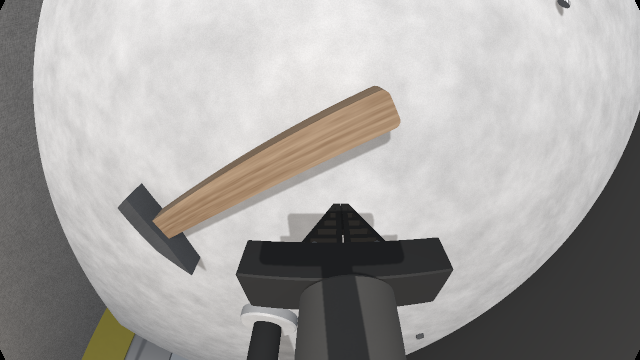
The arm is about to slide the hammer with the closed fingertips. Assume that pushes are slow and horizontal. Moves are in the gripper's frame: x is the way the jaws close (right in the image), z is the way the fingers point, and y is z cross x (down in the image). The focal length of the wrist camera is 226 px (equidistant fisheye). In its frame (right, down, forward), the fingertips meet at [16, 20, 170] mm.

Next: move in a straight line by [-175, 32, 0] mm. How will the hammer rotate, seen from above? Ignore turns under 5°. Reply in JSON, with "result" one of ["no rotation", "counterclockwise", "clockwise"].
{"result": "counterclockwise"}
